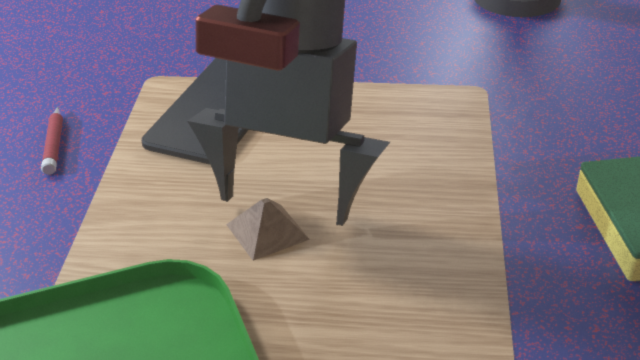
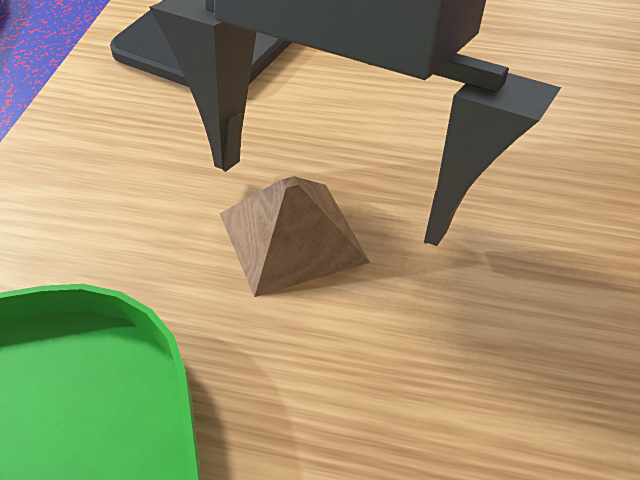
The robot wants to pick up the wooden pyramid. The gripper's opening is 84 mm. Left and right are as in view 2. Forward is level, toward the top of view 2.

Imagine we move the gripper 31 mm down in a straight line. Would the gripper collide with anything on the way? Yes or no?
Yes
